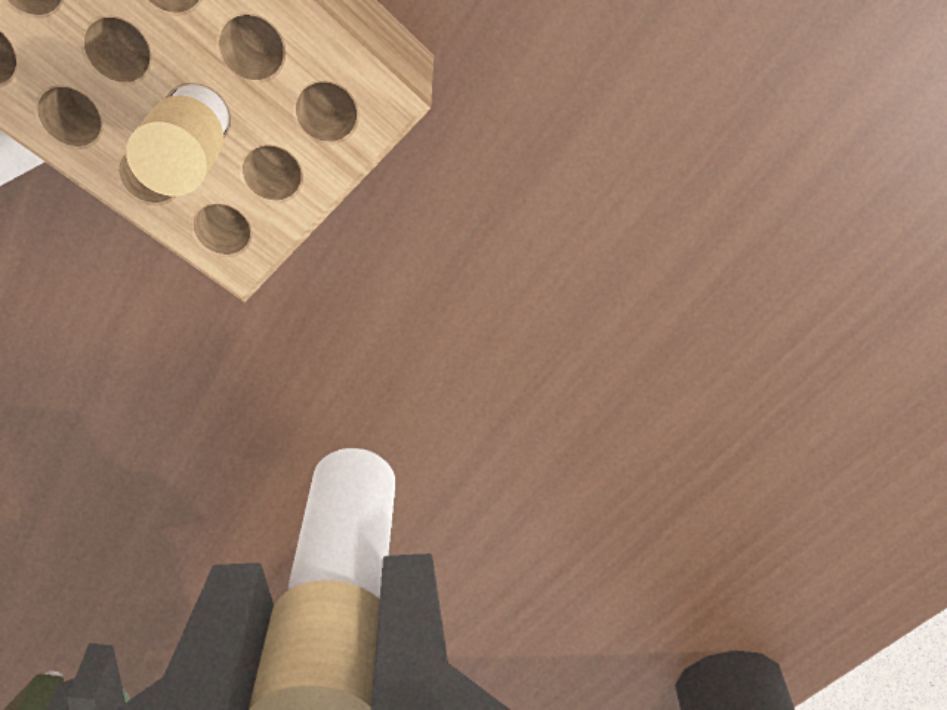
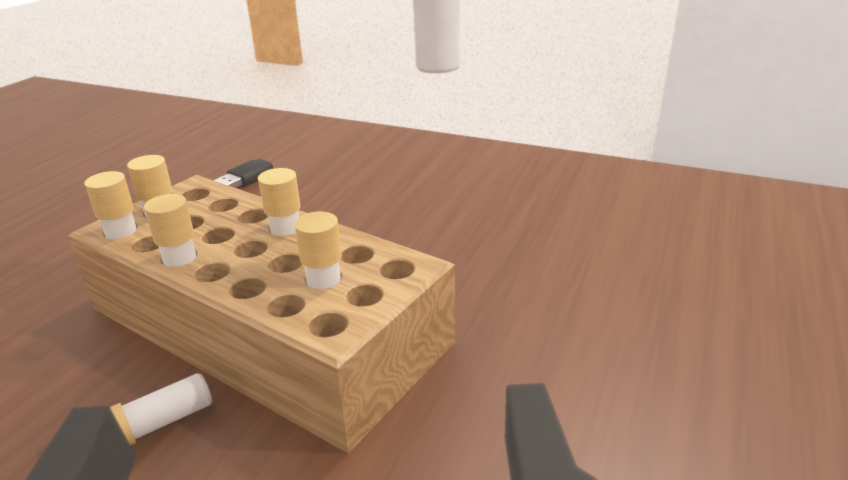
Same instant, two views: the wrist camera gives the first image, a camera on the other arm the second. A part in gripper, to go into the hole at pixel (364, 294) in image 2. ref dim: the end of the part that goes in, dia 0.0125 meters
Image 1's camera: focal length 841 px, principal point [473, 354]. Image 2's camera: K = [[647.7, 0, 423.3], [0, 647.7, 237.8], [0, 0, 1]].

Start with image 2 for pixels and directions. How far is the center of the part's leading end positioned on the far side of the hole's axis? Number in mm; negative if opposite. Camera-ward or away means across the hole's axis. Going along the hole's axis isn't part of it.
-10
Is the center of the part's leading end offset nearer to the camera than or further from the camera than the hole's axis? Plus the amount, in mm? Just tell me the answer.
nearer, 10 mm
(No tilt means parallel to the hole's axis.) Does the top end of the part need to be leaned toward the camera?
Yes
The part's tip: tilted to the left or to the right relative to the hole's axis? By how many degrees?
right, 1 degree
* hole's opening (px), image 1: [271, 174]
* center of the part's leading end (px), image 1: [355, 476]
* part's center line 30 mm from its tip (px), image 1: [329, 635]
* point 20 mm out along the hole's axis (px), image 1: [254, 214]
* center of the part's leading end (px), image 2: [438, 68]
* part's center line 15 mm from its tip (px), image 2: [436, 12]
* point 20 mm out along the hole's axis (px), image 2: [360, 246]
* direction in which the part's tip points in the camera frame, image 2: [0.04, 0.88, 0.47]
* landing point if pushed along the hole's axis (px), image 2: [442, 307]
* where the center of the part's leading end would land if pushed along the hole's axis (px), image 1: [388, 227]
